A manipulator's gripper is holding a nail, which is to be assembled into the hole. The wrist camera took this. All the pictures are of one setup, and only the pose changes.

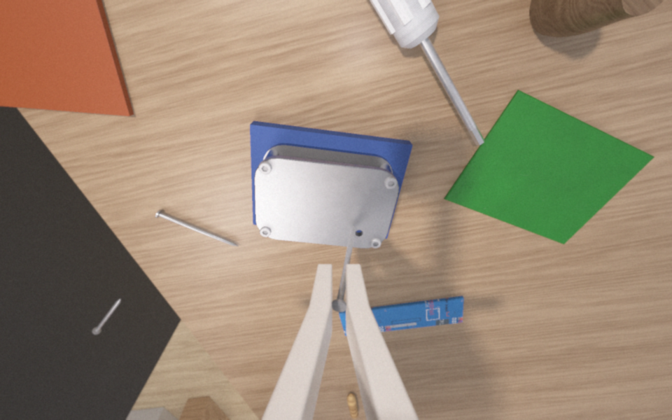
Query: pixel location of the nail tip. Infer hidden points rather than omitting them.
[353, 226]
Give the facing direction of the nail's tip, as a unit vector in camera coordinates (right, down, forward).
[0.16, -0.52, 0.84]
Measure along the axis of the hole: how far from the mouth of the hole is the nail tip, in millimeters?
0 mm

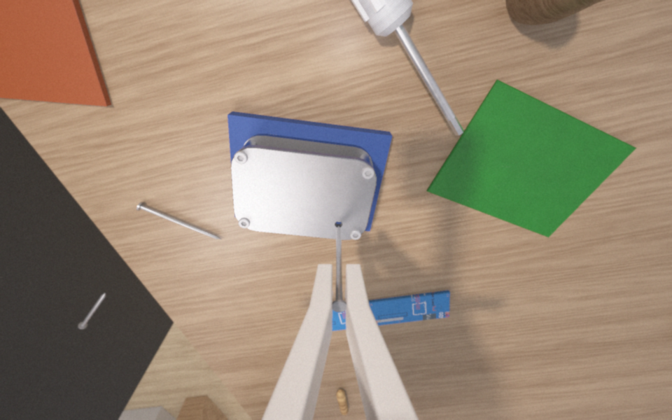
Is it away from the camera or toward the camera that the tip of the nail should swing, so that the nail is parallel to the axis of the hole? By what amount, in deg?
0 degrees
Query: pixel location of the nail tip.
[338, 225]
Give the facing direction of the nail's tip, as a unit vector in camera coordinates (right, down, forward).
[0.00, -0.52, 0.85]
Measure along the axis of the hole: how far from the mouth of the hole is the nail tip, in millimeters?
1 mm

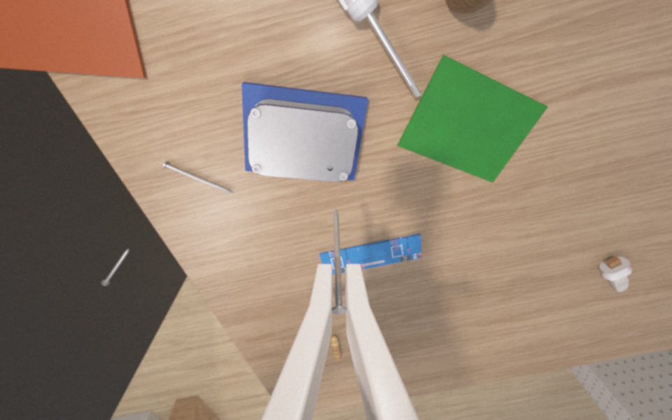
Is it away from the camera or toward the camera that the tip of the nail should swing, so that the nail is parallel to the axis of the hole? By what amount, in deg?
17 degrees away
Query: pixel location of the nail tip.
[335, 208]
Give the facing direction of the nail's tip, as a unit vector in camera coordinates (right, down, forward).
[-0.02, -0.74, 0.67]
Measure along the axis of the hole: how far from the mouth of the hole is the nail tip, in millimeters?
61 mm

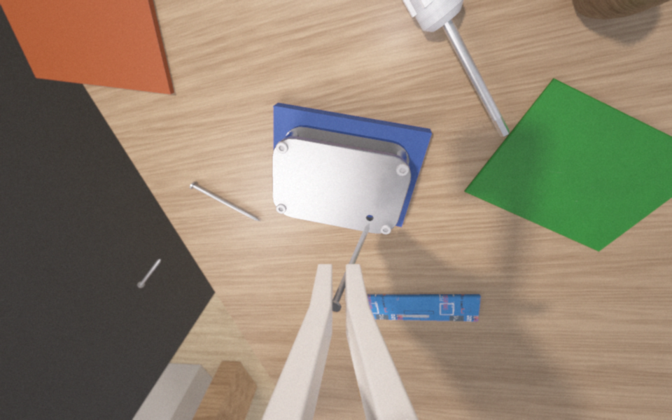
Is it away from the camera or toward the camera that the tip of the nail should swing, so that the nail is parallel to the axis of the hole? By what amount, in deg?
3 degrees away
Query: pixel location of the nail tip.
[369, 223]
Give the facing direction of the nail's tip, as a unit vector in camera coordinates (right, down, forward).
[0.34, -0.56, 0.76]
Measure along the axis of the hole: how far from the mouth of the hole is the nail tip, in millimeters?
9 mm
